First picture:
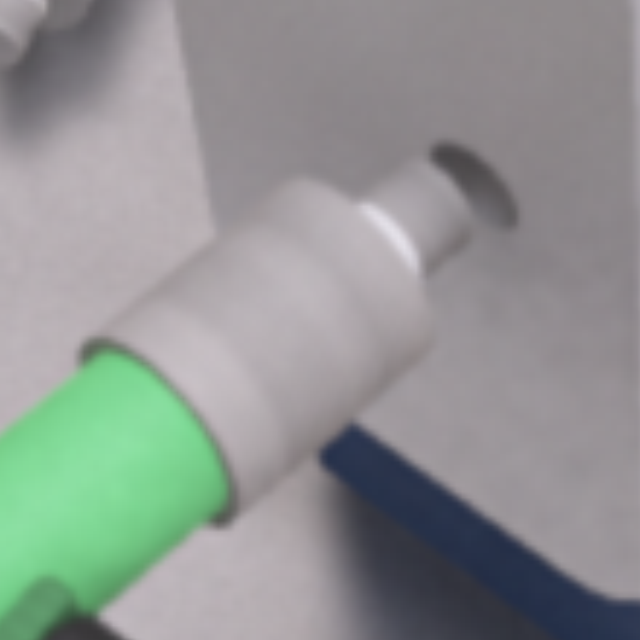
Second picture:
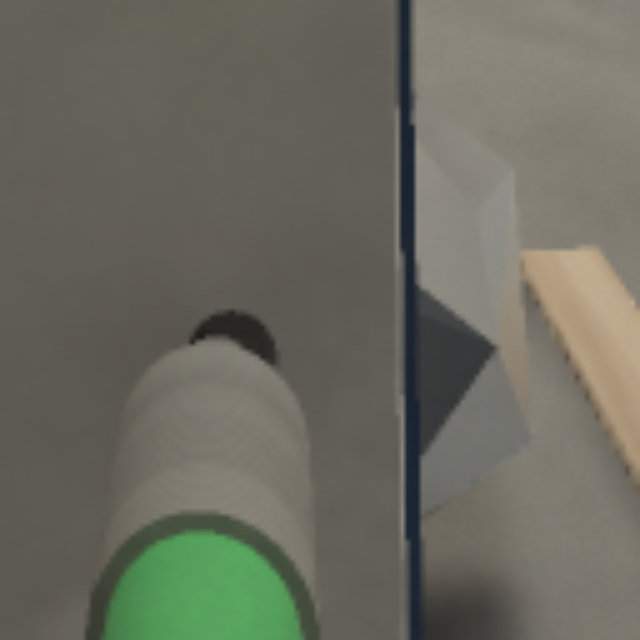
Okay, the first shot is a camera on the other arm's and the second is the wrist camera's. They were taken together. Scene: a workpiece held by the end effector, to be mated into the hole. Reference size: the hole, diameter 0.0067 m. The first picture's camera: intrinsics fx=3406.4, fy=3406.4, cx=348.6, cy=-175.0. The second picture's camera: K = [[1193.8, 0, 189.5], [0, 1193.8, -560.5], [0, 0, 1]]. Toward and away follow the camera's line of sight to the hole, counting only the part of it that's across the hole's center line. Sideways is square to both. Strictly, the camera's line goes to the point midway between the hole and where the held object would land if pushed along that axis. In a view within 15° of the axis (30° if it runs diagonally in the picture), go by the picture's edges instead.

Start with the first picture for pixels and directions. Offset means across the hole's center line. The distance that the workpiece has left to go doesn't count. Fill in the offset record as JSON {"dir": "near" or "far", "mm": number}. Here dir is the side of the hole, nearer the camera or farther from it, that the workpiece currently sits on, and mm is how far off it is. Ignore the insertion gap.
{"dir": "far", "mm": 0.8}
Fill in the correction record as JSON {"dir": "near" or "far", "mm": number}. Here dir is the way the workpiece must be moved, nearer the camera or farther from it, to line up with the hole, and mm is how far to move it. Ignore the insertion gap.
{"dir": "near", "mm": 0.8}
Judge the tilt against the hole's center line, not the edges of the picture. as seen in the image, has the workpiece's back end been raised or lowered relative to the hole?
it's been raised.
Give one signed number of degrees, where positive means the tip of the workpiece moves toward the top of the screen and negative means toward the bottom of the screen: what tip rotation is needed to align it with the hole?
4
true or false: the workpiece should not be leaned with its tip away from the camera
true
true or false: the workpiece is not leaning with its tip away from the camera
false
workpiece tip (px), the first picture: [438, 200]
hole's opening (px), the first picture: [474, 186]
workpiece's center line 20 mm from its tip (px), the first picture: [189, 407]
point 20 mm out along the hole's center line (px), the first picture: [240, 416]
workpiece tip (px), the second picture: [216, 380]
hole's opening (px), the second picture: [232, 357]
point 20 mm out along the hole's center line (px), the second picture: [238, 602]
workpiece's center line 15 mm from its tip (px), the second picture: [208, 538]
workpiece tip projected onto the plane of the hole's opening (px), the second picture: [216, 361]
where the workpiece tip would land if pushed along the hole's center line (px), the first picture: [459, 179]
